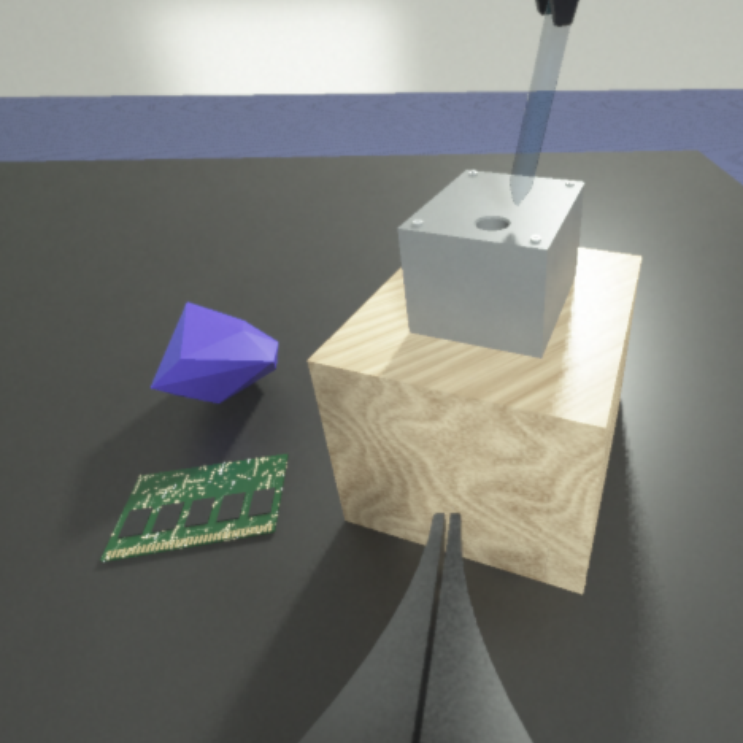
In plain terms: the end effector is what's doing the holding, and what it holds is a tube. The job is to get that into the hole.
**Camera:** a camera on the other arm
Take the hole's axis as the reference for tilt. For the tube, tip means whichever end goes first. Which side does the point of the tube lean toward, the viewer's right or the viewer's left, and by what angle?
The viewer's left, 11°
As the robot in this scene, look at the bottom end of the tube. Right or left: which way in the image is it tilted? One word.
left
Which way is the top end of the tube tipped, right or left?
It's tipped right.
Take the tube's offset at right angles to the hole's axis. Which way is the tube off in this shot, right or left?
It's off to the right.
